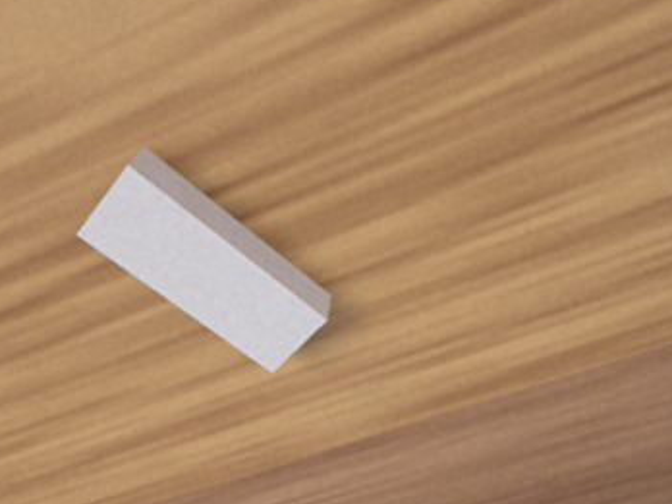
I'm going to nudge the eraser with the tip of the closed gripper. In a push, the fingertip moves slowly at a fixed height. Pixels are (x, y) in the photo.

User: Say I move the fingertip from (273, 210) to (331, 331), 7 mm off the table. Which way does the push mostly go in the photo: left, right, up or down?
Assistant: down

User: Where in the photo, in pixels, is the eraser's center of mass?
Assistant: (212, 267)

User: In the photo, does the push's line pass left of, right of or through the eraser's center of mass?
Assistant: Right of it

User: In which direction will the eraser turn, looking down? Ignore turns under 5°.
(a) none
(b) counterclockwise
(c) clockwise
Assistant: c
